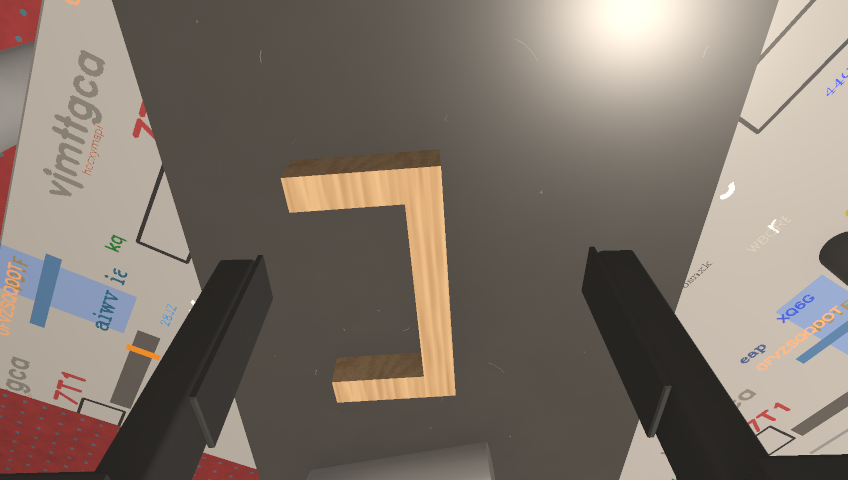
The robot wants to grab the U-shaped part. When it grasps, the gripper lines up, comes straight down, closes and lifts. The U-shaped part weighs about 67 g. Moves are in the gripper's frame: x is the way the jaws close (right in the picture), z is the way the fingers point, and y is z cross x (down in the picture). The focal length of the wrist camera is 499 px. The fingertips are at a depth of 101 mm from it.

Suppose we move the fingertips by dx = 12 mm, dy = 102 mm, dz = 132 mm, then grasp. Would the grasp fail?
Yes

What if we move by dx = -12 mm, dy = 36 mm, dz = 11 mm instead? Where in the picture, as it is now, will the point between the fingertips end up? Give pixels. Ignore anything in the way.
(381, 363)

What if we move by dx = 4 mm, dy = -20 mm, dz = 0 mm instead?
(443, 184)

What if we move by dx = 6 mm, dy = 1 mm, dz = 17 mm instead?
(451, 233)

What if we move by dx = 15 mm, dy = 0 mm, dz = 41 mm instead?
(480, 183)

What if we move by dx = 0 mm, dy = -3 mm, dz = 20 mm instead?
(425, 211)

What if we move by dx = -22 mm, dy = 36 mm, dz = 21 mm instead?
(347, 336)

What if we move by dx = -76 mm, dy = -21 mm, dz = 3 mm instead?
(15, 178)
